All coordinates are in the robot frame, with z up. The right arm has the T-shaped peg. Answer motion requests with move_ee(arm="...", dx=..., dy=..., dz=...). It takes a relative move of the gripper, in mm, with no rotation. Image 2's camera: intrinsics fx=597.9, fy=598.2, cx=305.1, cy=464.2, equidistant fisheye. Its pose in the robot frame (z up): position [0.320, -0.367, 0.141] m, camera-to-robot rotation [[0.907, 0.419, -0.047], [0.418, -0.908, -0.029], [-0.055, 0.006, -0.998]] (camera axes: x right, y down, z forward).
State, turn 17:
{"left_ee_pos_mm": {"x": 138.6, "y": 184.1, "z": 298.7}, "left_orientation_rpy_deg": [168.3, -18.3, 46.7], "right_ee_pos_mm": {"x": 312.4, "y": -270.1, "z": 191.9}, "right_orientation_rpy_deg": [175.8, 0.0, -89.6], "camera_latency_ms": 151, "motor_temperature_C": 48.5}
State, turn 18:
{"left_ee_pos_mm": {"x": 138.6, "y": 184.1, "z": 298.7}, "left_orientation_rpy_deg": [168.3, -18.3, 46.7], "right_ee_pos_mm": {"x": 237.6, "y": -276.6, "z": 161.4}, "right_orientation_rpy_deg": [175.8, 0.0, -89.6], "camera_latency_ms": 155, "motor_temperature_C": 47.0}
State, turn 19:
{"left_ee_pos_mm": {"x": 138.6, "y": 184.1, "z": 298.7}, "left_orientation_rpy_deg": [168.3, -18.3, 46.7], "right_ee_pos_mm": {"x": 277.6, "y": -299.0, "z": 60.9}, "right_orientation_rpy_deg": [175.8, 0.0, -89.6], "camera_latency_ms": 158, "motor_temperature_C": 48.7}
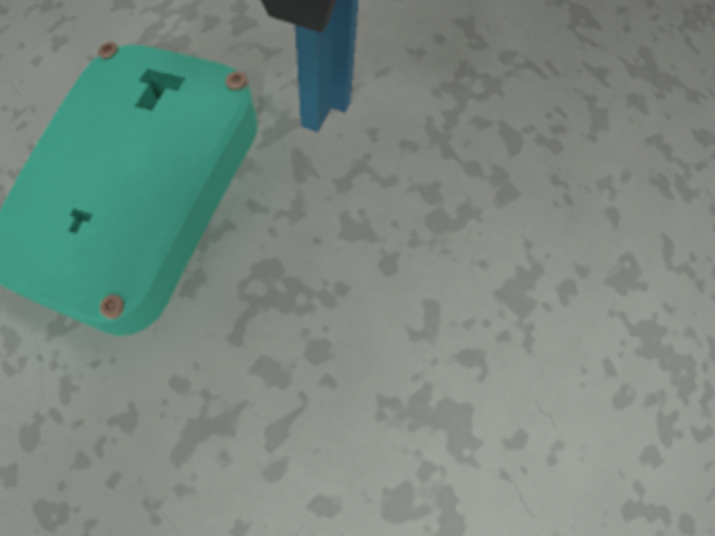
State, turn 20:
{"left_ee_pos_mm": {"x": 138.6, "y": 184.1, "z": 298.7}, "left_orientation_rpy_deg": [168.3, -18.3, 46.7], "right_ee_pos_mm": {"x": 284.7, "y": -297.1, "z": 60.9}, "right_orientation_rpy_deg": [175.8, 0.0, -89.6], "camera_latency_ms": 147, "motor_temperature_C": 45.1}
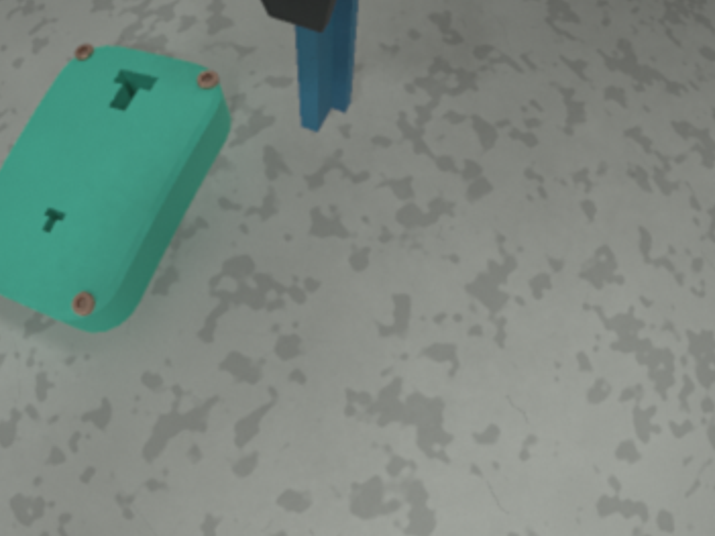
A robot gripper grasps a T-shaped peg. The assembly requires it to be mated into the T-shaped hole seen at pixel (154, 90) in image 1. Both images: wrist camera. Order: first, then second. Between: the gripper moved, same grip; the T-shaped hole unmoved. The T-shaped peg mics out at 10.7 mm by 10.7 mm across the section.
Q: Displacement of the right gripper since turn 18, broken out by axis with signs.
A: {"x": 47.1, "y": -20.5, "z": -100.5}

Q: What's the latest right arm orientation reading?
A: [175.8, 0.0, -89.6]
